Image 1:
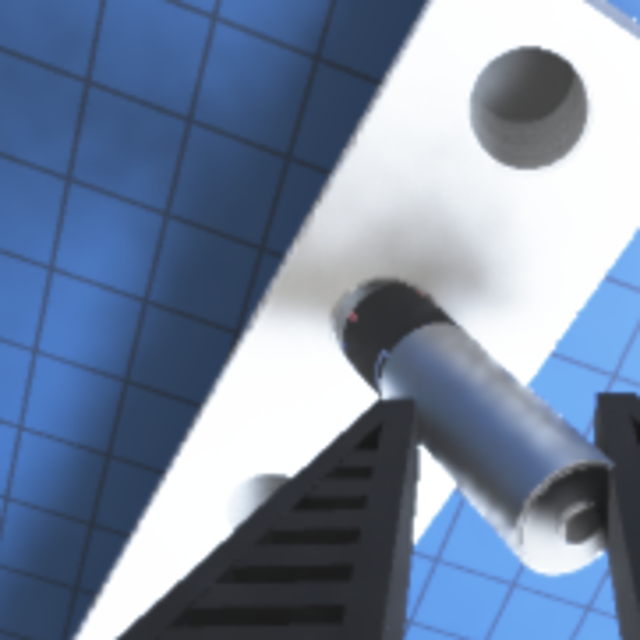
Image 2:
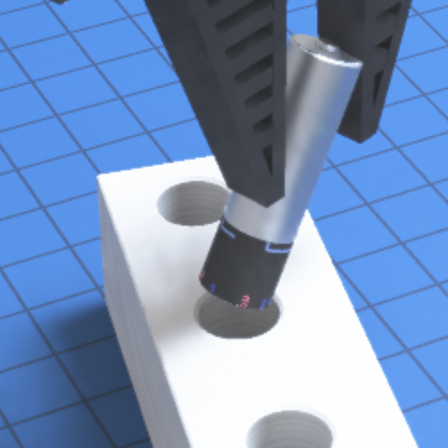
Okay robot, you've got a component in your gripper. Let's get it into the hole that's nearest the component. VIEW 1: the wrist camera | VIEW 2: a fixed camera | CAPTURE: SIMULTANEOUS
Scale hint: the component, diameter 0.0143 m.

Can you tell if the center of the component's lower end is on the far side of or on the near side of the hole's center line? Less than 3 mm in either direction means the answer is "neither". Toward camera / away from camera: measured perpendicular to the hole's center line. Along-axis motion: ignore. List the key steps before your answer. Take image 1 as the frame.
Image 1: tip at (389, 332), hole at (388, 334)
Image 2: tip at (233, 292), hole at (238, 310)
Let g be the gap along the axis, d the offset away from image 1's camera, and s the offset to the right in image 1
s ≈ 0.1 mm
In image 1 it looks -0.3 mm out along the axis: 0.39 g + 0.92 d = -0.3
In image 2 it looks 3.4 mm out along the axis: 0.78 g - 0.53 d + 0.33 s = 3.4
Solving: g = 3.2 mm, d = -1.7 mm
Answer: neither

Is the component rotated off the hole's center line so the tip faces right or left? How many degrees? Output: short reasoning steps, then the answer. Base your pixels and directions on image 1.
Tip at (389, 332)
50 mm back along its center line: (575, 520)
If it were straight, that would be at (350, 524)
The difference has a component of 223.6 px right
At about 9.69 px/mm, that's 223.6 / 9.69 = 23.1 mm
Its rear end leans asin(23.1 / 50) = 28° that way, so its tip points left
Answer: 28° left

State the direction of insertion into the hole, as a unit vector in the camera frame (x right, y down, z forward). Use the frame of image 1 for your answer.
[0.00, -0.51, 0.86]

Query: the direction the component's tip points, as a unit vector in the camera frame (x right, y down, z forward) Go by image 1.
[-0.46, -0.50, 0.73]

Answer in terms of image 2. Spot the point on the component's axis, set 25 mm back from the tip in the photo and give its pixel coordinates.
(279, 171)

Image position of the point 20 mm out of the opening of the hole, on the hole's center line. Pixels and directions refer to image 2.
(236, 224)

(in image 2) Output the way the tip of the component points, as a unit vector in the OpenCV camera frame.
[-0.35, 0.92, 0.19]

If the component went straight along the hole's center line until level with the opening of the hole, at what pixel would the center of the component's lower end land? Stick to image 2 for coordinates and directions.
(234, 306)

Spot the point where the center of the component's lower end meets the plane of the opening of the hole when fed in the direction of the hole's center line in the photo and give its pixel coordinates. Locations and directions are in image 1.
(391, 323)

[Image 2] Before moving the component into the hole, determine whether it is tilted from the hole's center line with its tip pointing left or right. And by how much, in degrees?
22° left
